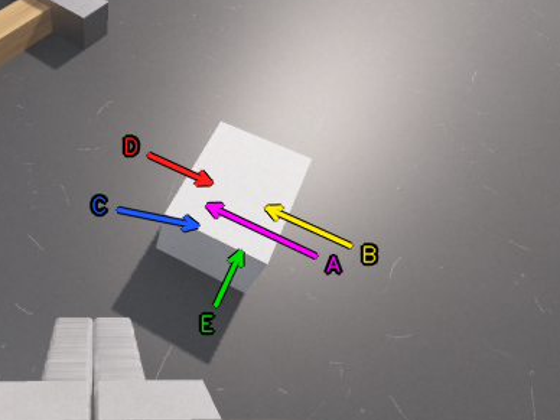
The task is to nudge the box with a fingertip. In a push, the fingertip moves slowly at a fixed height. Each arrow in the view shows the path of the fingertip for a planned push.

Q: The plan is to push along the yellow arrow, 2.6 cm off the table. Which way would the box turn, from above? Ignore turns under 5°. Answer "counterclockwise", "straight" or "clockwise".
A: straight
